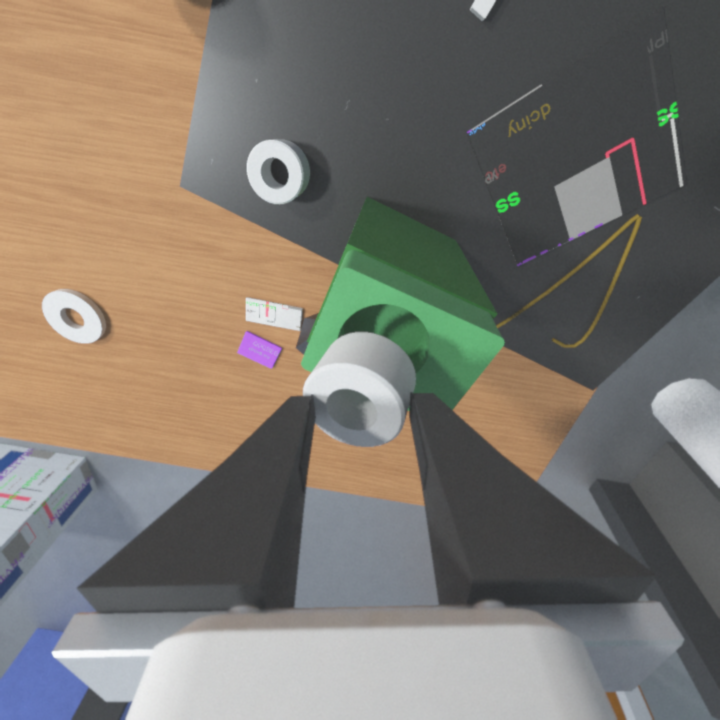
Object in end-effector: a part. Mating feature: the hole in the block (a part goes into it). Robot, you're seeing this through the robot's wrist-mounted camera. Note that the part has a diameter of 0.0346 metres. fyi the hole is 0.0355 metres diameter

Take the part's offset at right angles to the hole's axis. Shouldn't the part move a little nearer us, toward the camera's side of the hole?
Yes
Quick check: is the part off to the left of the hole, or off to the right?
It's off to the left.
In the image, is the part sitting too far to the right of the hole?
No
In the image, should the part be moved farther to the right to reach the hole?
Yes
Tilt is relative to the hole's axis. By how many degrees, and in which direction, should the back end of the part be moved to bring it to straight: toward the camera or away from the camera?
1.9°, toward the camera
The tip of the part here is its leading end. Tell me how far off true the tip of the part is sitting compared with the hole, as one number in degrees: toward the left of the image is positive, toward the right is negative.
-12.3°
